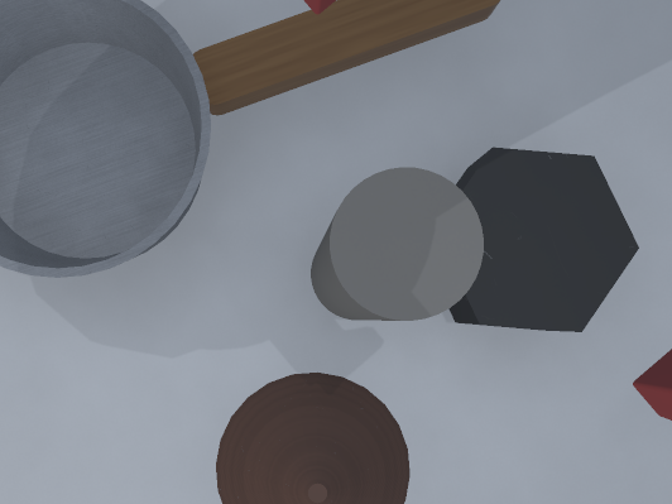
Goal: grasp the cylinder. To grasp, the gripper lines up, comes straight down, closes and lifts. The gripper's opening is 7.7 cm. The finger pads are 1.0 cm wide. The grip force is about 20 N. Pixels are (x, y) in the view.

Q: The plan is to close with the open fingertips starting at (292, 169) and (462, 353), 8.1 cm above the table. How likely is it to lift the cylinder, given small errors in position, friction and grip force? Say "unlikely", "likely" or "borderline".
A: likely
